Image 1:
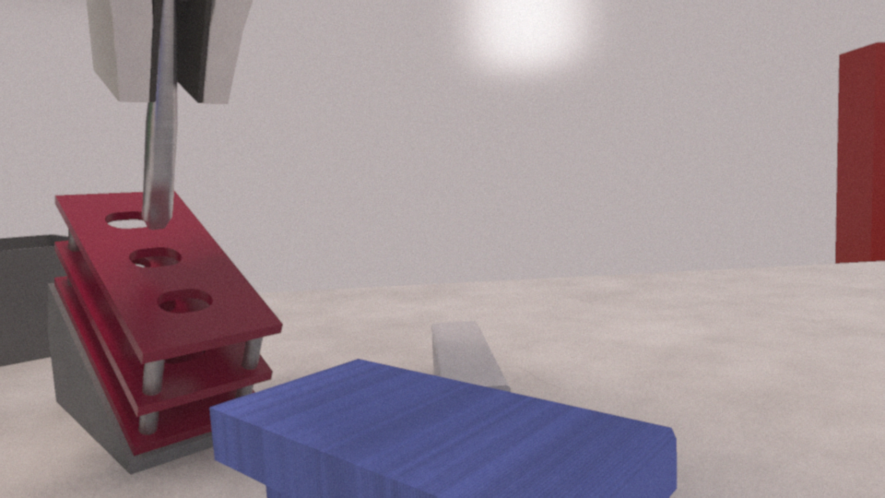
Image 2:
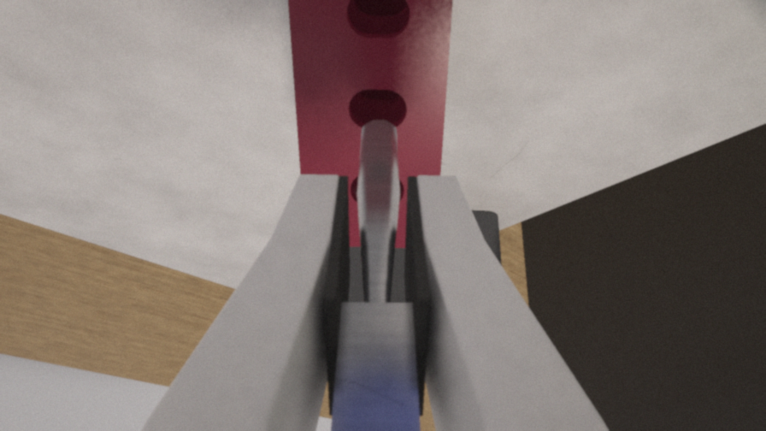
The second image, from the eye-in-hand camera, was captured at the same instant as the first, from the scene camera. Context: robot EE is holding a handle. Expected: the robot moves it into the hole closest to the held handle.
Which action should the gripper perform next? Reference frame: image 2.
It's lined up and straight, so guide it straight in.
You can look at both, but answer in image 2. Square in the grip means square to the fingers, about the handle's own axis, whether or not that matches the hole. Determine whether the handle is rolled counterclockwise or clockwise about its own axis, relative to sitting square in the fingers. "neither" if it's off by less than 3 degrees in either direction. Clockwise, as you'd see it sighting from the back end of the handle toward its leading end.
neither
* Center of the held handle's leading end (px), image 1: (156, 227)
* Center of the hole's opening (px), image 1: (155, 257)
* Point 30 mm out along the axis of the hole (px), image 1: (163, 174)
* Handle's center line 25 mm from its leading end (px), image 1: (160, 155)
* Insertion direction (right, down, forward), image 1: [-0.29, 0.85, 0.44]
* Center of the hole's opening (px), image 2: (377, 109)
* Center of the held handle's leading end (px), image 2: (379, 125)
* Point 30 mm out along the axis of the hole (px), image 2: (372, 159)
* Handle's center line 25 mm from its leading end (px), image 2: (378, 171)
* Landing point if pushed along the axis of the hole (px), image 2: (380, 107)
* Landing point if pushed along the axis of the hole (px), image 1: (153, 258)
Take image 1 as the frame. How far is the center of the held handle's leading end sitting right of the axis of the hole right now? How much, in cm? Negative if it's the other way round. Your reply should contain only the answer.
-0.06
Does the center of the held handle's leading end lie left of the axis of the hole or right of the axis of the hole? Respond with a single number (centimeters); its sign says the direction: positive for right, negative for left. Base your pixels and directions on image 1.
-0.06
